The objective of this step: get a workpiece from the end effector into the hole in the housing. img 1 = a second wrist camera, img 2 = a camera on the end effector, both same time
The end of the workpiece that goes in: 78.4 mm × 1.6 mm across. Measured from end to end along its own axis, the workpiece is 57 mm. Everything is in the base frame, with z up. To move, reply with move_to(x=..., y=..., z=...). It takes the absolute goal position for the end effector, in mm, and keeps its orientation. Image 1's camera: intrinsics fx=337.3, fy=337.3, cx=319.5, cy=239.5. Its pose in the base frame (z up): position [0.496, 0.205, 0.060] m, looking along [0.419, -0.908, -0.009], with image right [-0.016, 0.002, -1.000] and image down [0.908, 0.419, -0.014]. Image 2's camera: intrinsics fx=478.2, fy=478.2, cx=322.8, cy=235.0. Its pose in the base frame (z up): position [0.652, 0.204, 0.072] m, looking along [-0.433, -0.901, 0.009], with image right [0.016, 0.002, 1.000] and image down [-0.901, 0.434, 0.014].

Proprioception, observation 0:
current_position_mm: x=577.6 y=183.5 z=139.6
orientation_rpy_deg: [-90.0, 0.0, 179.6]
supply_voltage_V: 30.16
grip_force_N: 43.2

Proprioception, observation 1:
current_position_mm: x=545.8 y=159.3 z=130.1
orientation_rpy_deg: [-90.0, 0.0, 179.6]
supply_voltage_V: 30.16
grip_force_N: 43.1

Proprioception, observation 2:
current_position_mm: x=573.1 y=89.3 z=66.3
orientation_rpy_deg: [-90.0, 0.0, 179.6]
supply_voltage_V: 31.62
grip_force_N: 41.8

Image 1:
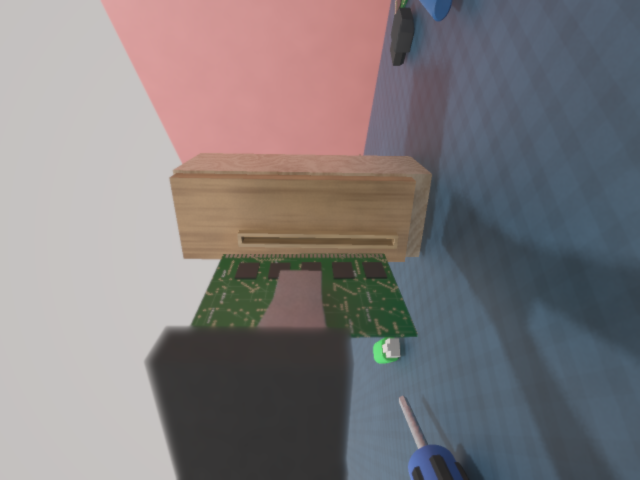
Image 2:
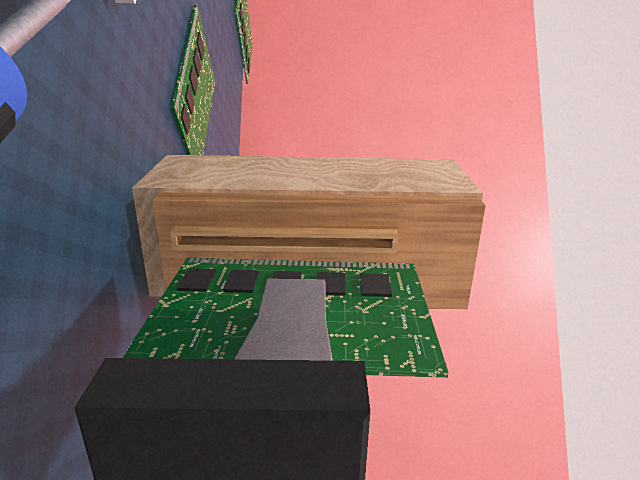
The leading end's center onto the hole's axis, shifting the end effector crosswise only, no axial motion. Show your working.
Now at x=573.1 y=89.3 z=66.3
Move by x=0.0 y=0.0 z=-6.5
x: 573.1 + 0.0 = 573.1
y: 89.3 + 0.0 = 89.3
z: 66.3 - 6.5 = 59.8
=> move_to(x=573.1, y=89.3, z=59.8)
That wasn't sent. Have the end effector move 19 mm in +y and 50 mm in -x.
move_to(x=523.1, y=108.3, z=66.3)
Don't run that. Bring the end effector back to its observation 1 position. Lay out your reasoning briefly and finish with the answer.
Now at x=573.1 y=89.3 z=66.3
Move by x=-27.3 y=70.0 z=63.8
x: 573.1 - 27.3 = 545.8
y: 89.3 + 70.0 = 159.3
z: 66.3 + 63.8 = 130.1
=> move_to(x=545.8, y=159.3, z=130.1)
